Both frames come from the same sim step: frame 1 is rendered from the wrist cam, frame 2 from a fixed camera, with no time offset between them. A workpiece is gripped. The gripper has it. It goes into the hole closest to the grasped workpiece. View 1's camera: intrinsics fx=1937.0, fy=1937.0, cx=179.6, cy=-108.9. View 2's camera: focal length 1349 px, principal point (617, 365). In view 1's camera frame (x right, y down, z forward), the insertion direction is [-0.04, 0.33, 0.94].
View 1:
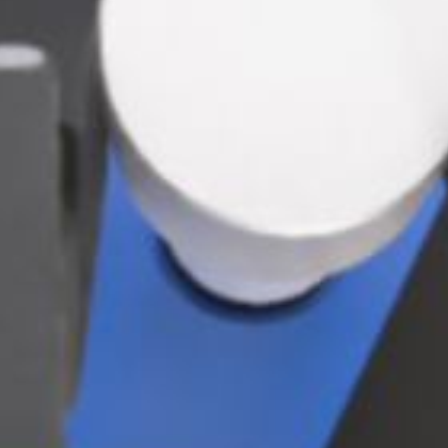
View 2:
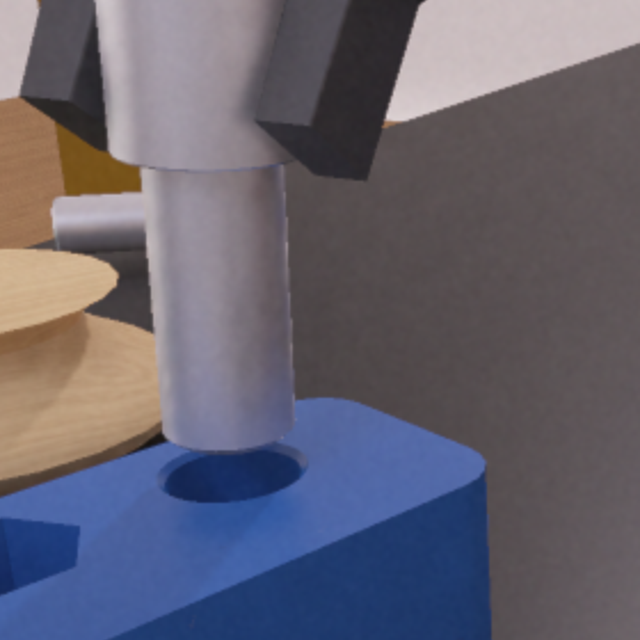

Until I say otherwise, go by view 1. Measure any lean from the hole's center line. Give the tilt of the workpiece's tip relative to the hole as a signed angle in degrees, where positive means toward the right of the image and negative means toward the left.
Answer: +2°

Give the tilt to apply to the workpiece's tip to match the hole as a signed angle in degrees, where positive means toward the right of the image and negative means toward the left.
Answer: -2°

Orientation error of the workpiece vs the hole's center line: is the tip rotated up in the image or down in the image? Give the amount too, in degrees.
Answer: 0°
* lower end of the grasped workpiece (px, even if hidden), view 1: (257, 207)
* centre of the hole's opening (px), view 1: (252, 215)
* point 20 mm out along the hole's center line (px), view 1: (266, 183)
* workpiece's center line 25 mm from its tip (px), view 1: (265, 165)
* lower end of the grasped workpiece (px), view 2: (230, 431)
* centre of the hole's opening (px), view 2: (233, 470)
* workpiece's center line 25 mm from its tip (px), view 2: (221, 295)
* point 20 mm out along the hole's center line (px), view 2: (221, 364)
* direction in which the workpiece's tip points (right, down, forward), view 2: [-0.04, 0.93, 0.36]
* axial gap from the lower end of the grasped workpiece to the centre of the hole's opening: 7.3 mm
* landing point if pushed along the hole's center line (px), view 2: (234, 469)
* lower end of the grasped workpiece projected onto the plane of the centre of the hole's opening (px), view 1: (252, 217)

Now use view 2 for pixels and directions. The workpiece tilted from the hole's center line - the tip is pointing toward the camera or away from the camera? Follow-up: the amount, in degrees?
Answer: 1° away

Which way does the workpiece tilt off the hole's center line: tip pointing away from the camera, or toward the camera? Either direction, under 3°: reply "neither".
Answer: neither
